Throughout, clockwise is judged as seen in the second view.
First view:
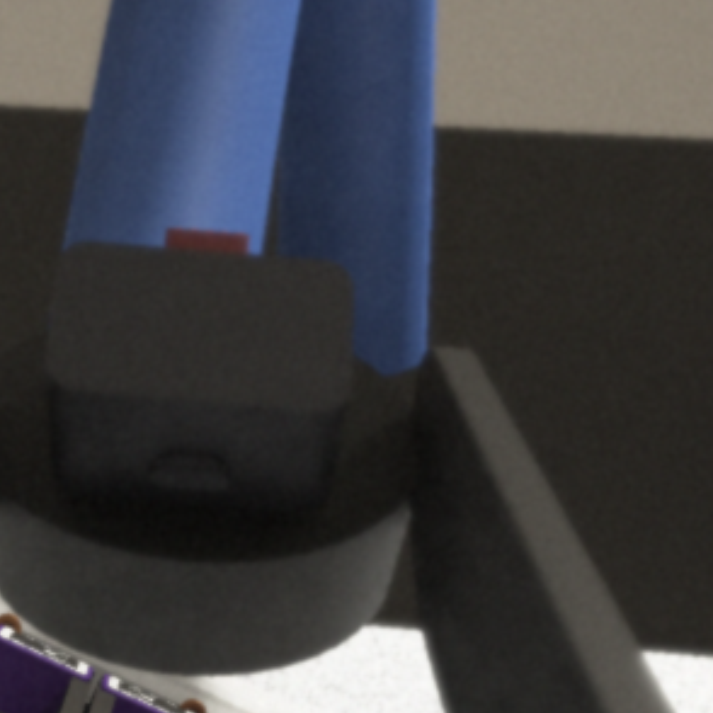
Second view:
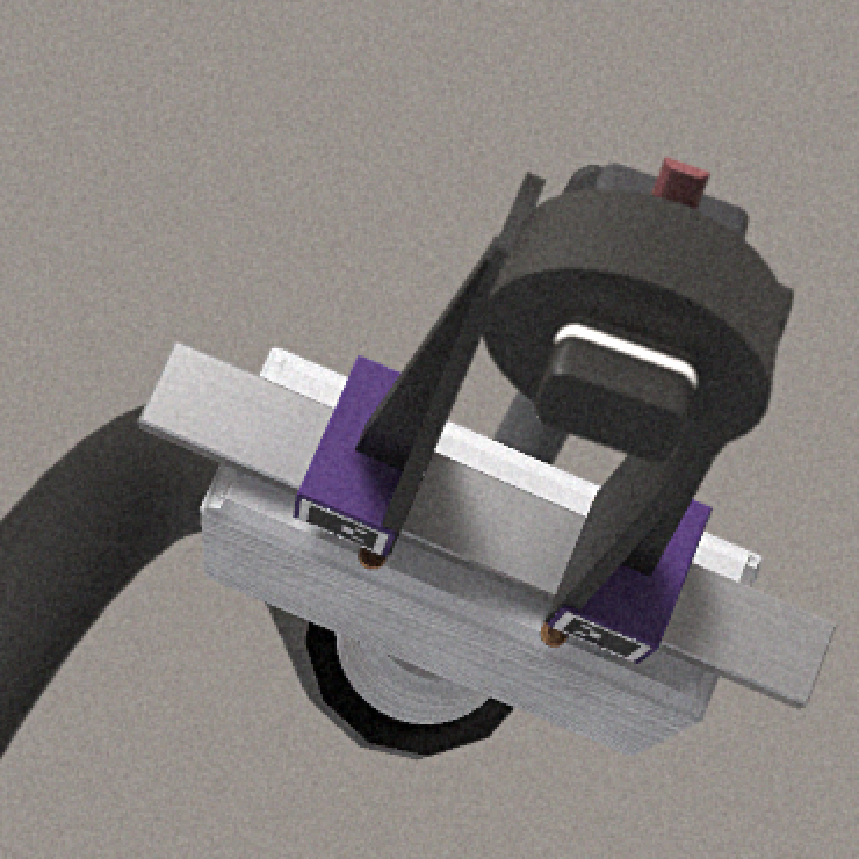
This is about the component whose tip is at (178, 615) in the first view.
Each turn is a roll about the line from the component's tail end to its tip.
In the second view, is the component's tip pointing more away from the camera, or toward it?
toward

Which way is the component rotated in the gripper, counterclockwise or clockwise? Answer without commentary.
counterclockwise
